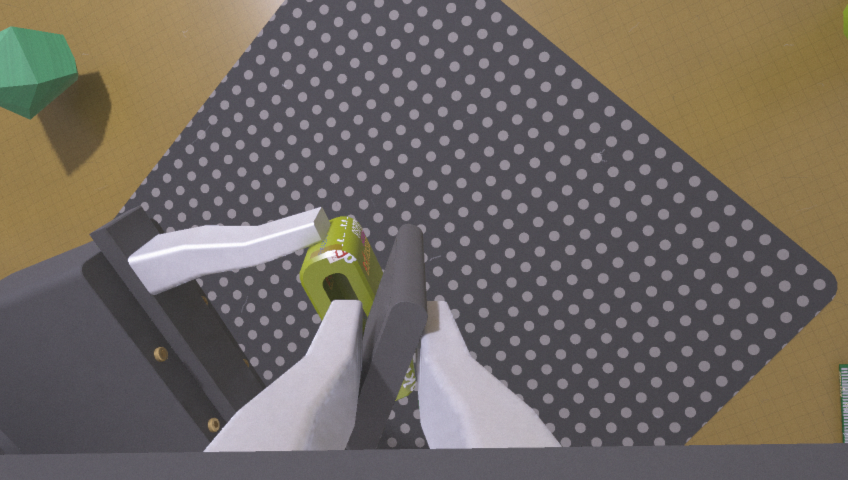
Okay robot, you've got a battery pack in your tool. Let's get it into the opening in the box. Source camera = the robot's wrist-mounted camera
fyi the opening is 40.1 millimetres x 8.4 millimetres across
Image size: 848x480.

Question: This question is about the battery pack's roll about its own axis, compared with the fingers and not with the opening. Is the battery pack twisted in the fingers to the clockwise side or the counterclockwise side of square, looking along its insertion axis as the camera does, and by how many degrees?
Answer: the clockwise side, 17 degrees
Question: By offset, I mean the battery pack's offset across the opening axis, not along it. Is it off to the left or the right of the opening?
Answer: right
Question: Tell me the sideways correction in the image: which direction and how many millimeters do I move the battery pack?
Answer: Left, 11.5 mm
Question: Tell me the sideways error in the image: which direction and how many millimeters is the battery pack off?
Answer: Right, 11.5 mm
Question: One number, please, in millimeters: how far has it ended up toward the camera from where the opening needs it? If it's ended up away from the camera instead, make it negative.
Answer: +16.4 mm
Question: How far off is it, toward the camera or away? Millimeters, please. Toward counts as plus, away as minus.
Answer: +16.4 mm
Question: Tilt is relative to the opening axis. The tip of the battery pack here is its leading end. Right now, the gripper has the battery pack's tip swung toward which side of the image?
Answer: Right
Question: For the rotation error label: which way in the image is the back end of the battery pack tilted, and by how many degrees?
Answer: Left, 4°
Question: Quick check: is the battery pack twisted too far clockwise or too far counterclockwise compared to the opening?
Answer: clockwise
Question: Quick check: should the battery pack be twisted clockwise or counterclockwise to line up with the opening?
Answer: counterclockwise
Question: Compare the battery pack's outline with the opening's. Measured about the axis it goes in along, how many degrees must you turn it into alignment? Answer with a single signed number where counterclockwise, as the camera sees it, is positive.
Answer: +41 degrees
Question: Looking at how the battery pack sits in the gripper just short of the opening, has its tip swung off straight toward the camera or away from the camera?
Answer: Its tip has swung 2° away from the camera.
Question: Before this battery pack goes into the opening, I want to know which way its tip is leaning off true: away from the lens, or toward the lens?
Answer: Away from the lens
